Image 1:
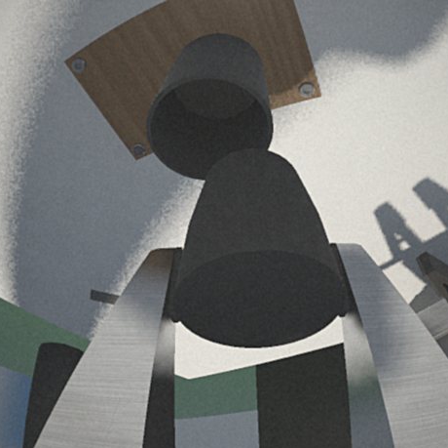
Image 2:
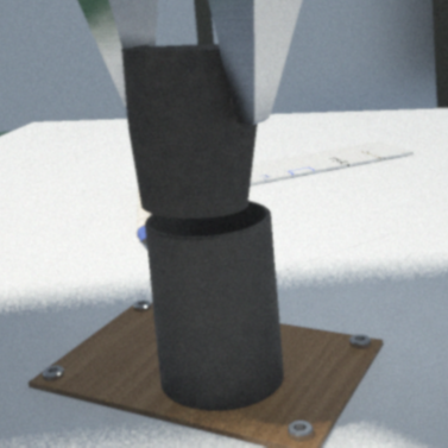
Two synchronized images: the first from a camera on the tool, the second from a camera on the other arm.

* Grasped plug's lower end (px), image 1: (252, 190)
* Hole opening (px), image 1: (208, 132)
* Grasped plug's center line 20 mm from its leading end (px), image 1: (255, 238)
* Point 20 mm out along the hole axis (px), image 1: (203, 175)
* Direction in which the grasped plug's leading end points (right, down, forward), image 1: [-0.05, -0.80, 0.60]
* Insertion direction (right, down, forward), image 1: [-0.04, -0.85, 0.53]
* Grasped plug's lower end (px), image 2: (194, 204)
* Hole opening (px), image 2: (207, 216)
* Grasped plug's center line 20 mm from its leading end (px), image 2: (192, 127)
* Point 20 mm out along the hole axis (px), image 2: (201, 147)
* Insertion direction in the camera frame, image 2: [0.09, 0.98, 0.15]
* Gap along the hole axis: 9 mm
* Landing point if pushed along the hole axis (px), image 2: (197, 239)
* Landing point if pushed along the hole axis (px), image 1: (251, 170)
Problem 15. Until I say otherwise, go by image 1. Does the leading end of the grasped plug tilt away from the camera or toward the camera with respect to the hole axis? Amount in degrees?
Away, 5°
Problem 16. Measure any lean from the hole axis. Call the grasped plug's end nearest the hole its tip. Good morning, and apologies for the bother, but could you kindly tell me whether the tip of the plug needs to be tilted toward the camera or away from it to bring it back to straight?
Toward
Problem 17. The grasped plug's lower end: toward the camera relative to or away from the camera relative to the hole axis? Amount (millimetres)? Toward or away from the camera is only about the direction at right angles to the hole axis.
Away, 13 mm
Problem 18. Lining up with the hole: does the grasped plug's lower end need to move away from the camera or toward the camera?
Toward
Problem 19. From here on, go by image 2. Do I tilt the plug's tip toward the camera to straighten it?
No.
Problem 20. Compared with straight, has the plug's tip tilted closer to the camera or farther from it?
Closer to the camera.
